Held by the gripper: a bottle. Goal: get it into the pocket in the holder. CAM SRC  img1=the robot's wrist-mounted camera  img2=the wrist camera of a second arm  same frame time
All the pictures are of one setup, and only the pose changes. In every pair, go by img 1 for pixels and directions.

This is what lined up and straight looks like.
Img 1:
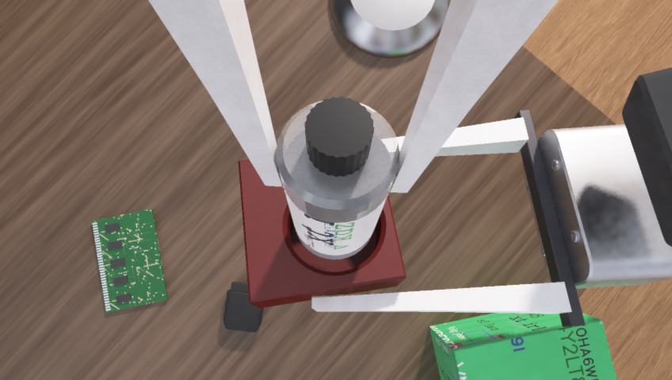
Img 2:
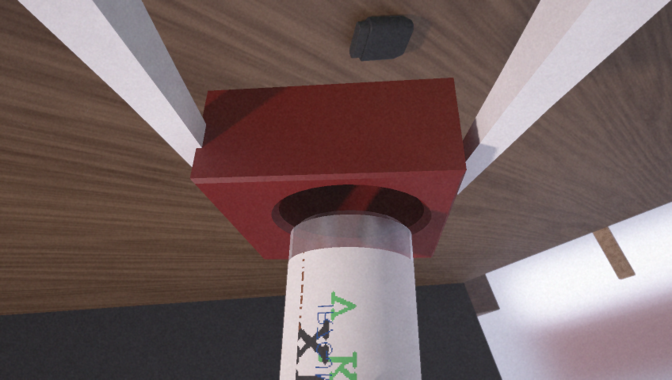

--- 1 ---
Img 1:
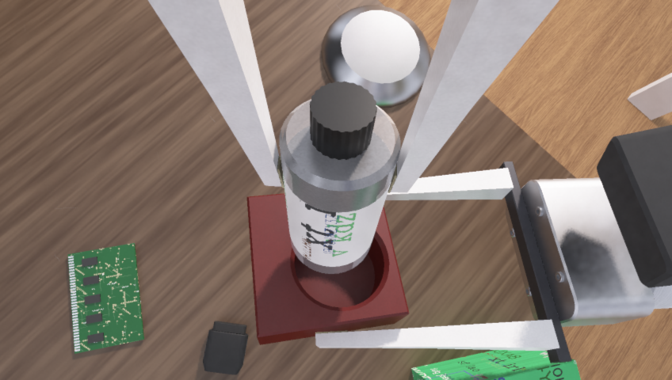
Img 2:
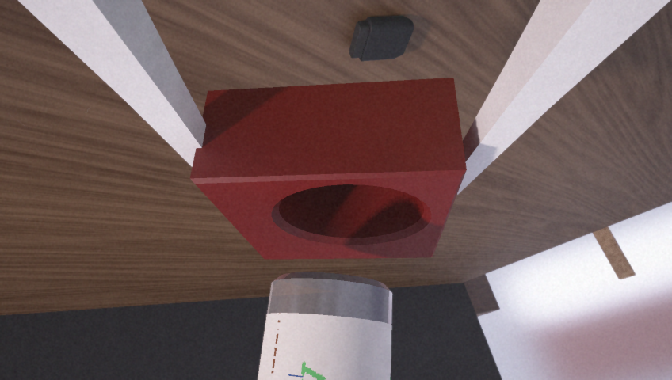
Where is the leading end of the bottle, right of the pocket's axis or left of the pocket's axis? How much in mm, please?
Left, 8 mm
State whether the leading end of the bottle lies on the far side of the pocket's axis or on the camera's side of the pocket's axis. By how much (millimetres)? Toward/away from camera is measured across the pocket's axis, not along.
Far side, 2 mm
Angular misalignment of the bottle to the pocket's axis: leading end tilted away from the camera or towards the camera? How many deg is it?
Towards, 2°
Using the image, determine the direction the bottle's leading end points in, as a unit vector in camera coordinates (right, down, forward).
[-0.05, 0.51, 0.86]
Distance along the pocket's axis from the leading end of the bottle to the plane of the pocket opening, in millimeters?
17 mm

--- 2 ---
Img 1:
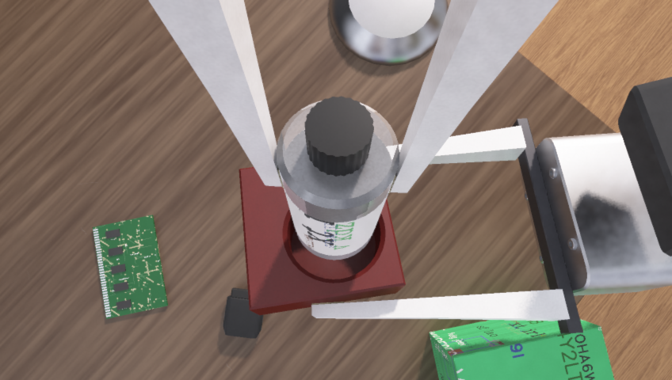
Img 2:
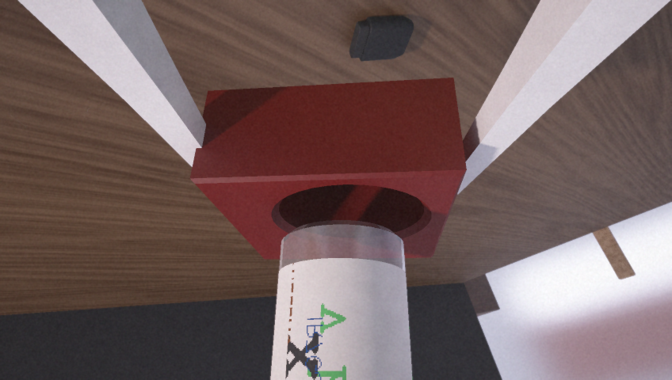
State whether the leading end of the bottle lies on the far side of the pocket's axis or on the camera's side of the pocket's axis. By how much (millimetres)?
Far side, 2 mm
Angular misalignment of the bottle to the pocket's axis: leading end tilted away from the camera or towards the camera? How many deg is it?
0°
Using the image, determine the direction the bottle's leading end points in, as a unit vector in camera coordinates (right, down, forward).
[-0.02, 0.37, 0.93]
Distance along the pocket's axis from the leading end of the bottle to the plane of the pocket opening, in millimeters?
6 mm
